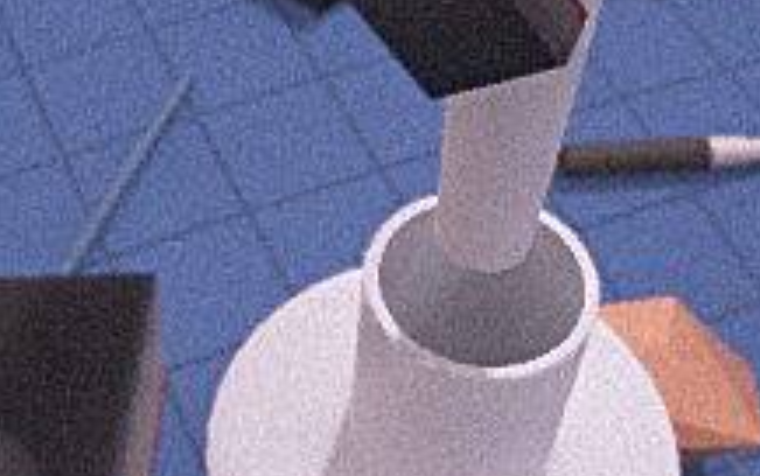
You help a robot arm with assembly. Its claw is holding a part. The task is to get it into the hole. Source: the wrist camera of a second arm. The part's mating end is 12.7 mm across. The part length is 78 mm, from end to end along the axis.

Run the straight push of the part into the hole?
Yes. It's lined up and straight, so guide it straight in.
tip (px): [483, 232]
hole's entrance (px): [482, 280]
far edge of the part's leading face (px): [490, 196]
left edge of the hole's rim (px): [380, 259]
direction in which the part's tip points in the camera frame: [-0.02, 0.45, 0.89]
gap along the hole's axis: 7 mm
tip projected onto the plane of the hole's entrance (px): [475, 273]
